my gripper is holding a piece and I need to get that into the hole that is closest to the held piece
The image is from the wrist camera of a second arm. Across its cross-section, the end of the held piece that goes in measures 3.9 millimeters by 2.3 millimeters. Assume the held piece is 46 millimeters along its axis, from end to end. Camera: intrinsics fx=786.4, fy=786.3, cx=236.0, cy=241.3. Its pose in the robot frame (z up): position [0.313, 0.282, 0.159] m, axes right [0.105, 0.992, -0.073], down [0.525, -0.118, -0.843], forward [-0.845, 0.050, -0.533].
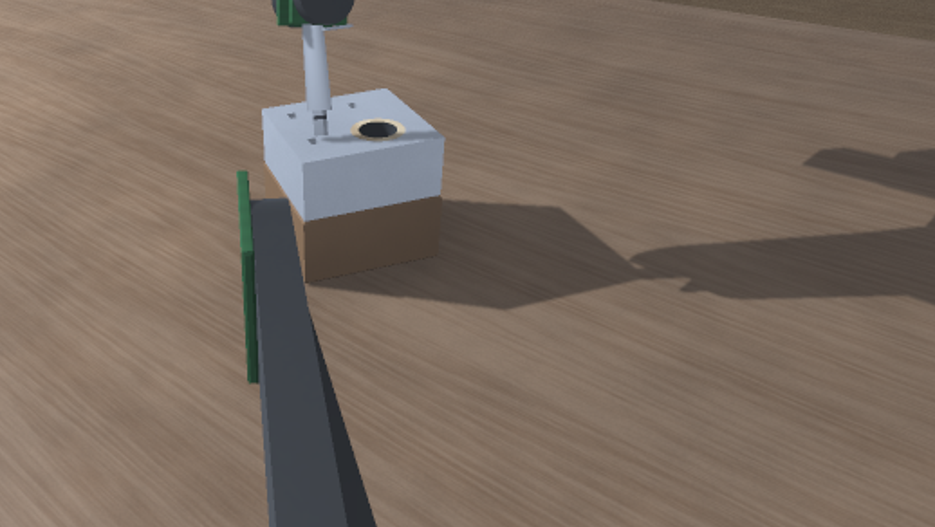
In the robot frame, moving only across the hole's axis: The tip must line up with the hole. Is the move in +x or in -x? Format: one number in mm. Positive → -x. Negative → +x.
0

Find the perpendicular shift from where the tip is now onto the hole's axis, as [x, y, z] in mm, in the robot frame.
[0.3, -2.7, 0.0]

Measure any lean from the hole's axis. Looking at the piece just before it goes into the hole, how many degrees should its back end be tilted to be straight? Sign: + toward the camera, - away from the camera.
+19.9°

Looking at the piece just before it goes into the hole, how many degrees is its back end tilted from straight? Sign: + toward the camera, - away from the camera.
-19.9°

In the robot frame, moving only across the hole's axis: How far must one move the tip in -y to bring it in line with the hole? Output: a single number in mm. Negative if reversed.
3

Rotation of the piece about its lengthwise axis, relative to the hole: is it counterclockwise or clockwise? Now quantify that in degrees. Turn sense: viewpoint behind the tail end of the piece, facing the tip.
Unclear from this view: somewhere between 7.0 degrees clockwise and 63.0 degrees counterclockwise. A closer look or another angle would help.

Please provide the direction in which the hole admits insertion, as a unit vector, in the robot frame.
[0.00, 0.00, -1.00]

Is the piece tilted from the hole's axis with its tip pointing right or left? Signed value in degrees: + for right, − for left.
3.5

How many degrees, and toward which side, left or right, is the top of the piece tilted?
3.5 degrees, left

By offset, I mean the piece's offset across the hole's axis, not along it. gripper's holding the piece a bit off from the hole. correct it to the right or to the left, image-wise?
to the left

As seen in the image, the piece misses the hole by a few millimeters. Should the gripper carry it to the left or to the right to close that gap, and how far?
To the left, 3 mm
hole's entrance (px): (313, 141)
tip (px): (321, 135)
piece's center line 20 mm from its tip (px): (316, 73)
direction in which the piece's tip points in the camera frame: [0.10, 0.97, 0.21]
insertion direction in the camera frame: [0.07, 0.84, 0.53]
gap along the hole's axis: 2 mm
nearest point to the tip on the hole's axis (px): (313, 136)
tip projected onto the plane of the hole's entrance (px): (321, 139)
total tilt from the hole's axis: 20.2 degrees
